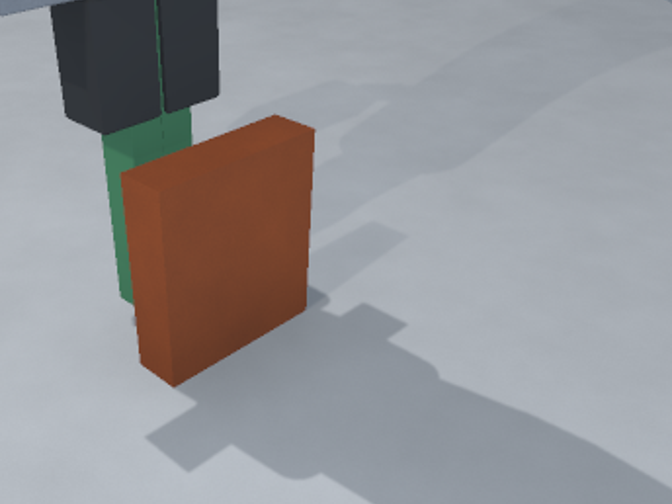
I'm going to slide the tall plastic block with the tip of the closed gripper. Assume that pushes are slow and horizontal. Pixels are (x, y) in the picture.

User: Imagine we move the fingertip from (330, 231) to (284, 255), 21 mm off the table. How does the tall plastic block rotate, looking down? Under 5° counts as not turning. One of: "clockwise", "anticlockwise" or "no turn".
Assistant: no turn
